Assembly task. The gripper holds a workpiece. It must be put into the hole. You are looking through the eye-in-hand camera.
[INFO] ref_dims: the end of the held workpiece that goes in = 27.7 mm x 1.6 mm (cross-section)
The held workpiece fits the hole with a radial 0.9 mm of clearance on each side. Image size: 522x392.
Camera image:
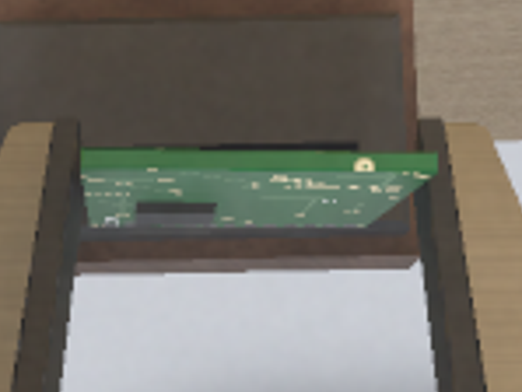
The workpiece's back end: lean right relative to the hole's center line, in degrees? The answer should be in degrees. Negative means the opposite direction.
4
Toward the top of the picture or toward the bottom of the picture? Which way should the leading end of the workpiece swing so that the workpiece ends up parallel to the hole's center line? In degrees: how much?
0°
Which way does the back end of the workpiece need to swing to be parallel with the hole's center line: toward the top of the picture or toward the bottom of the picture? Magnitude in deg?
0°
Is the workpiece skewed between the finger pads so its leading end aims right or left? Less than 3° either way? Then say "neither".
left
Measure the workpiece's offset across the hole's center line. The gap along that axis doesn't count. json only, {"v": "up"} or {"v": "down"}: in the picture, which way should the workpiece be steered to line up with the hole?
{"v": "up"}
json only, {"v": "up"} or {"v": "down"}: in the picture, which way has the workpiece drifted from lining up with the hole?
{"v": "down"}
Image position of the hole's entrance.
(220, 160)
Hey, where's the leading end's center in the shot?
(227, 219)
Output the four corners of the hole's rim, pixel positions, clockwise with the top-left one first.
(81, 147), (358, 141), (360, 172), (81, 178)
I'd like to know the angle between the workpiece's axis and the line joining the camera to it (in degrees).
7°
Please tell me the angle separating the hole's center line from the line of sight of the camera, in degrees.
8°
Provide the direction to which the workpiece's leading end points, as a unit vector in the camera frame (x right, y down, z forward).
[-0.08, 0.28, 0.96]
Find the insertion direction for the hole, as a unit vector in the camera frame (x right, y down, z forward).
[0.00, 0.28, 0.96]
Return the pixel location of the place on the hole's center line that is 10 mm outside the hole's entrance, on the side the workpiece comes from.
(218, 145)
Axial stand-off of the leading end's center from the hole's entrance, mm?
Hard to tell from nearly end-on: probably 1 to 19 mm. A side view would help.
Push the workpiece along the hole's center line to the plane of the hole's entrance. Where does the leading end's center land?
(228, 225)
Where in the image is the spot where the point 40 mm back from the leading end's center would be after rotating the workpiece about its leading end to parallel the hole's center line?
(221, 162)
